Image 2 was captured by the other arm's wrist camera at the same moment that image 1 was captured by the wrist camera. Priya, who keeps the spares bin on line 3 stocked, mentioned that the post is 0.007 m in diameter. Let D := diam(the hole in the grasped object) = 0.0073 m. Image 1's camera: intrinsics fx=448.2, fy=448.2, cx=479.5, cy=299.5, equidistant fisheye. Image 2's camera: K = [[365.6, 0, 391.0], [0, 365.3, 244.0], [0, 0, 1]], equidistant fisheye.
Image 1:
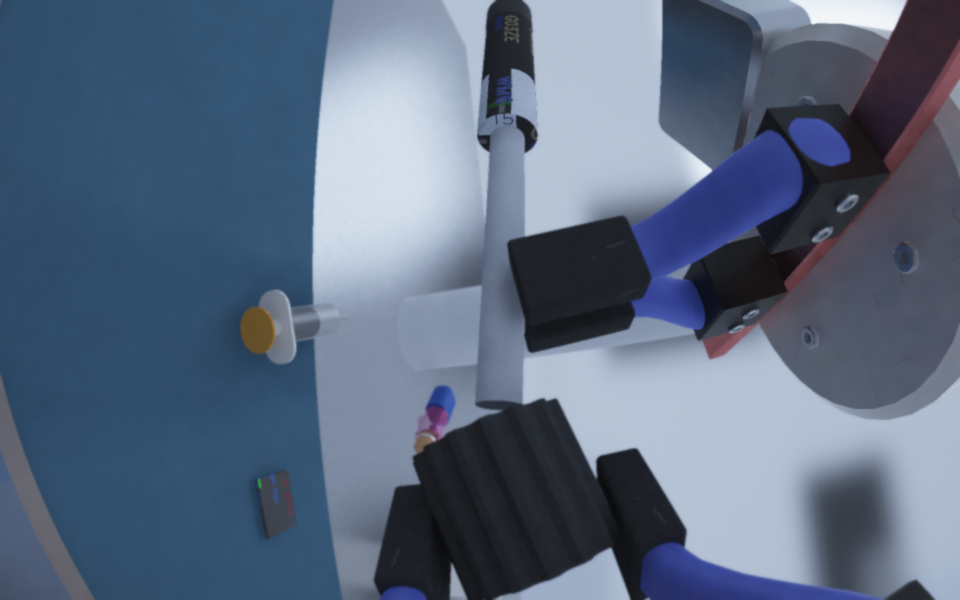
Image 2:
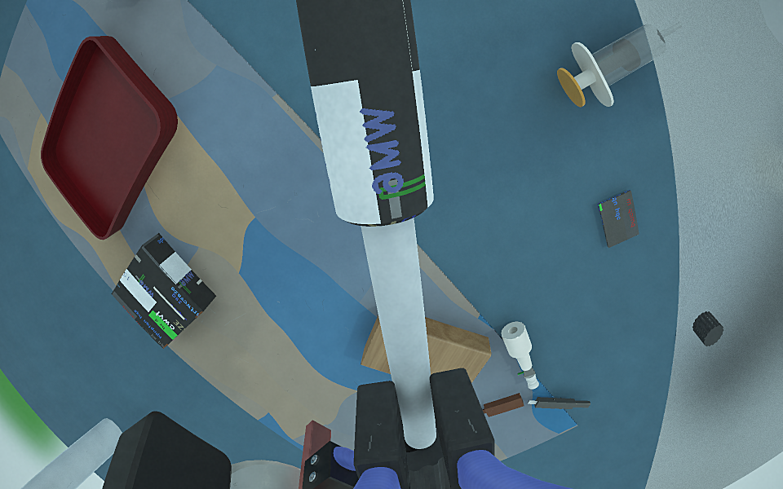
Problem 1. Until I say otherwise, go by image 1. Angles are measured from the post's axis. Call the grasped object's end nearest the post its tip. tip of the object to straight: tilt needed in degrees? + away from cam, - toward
-4°

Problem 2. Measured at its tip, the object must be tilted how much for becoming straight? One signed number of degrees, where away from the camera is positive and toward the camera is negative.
-4°

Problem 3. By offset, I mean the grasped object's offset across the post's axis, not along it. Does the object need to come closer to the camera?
No.

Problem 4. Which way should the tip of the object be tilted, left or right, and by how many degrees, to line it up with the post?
Right, 25 degrees

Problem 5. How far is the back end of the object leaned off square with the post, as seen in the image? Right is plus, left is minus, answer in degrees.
25°

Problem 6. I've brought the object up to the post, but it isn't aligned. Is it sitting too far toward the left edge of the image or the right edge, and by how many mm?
The left edge, 2 mm
